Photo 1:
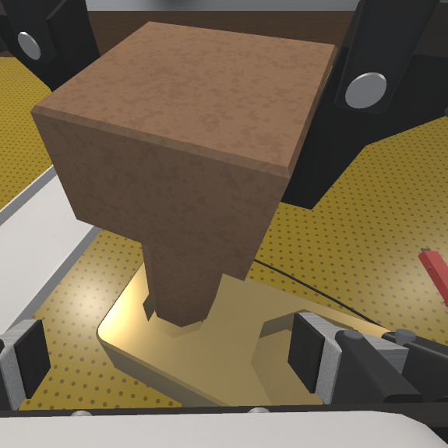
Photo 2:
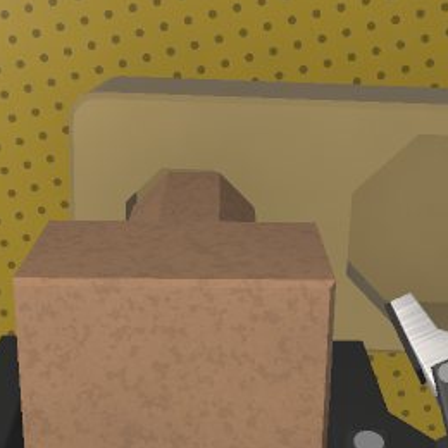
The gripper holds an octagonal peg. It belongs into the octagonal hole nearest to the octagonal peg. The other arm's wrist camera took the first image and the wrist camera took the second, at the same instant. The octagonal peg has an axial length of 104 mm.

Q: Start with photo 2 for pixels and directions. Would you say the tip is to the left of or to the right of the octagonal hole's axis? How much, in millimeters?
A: Right, 2 mm
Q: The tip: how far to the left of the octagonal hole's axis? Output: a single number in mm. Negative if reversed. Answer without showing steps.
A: -2
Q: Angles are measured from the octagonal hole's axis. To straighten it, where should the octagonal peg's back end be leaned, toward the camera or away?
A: It should be leaned toward the camera.
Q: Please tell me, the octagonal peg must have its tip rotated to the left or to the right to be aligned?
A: To the right.
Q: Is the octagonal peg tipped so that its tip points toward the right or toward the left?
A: Its tip points toward the left.
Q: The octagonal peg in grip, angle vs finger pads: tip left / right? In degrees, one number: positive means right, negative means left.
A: -1.5
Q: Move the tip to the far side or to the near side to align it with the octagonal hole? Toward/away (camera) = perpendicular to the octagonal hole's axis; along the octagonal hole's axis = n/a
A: Far side
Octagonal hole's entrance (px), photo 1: (175, 306)
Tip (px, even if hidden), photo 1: (182, 297)
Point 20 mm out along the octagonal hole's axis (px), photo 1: (175, 287)
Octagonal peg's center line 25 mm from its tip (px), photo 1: (183, 272)
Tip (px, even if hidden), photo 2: (194, 228)
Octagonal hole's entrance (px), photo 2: (186, 228)
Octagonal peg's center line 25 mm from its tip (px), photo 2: (191, 259)
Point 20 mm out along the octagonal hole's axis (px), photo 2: (181, 248)
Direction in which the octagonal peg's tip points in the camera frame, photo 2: [-0.02, -0.30, 0.95]
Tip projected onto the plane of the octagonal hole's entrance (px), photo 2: (195, 221)
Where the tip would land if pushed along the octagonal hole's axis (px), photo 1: (181, 304)
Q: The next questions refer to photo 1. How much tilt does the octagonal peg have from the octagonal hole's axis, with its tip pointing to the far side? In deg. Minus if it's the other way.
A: 3.0
